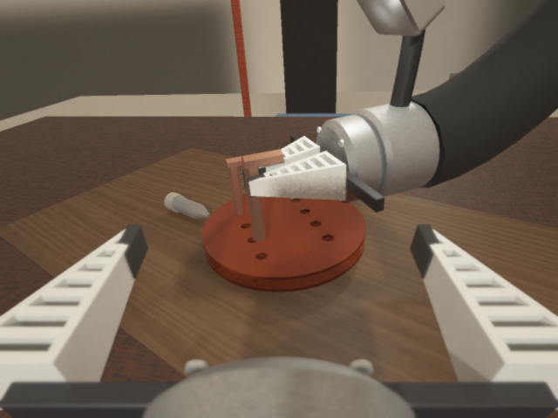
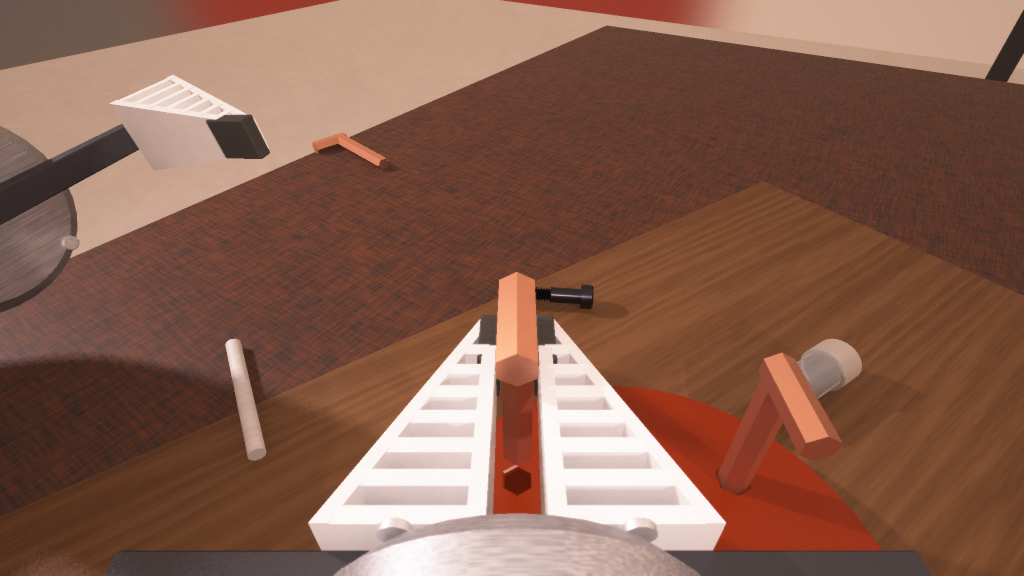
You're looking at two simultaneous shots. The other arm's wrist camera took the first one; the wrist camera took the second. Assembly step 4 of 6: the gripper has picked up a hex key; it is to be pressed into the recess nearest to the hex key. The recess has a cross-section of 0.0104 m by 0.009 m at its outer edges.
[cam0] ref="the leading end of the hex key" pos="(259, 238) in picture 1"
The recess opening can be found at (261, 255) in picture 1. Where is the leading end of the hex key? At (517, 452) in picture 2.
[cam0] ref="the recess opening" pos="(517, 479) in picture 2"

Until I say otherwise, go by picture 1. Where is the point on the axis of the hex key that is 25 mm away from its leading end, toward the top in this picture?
(256, 210)
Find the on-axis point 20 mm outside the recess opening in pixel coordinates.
(258, 234)
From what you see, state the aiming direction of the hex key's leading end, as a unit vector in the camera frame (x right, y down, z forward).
[0.07, 0.86, 0.50]
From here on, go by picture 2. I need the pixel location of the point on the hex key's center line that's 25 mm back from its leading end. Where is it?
(517, 402)
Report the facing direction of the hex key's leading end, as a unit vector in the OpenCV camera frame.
[0.00, 0.77, 0.63]
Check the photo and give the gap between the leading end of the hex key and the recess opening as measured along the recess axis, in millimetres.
15.7
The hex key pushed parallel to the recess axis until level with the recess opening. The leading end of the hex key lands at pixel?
(517, 479)
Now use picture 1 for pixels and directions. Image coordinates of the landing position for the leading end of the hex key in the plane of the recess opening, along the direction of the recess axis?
(261, 255)
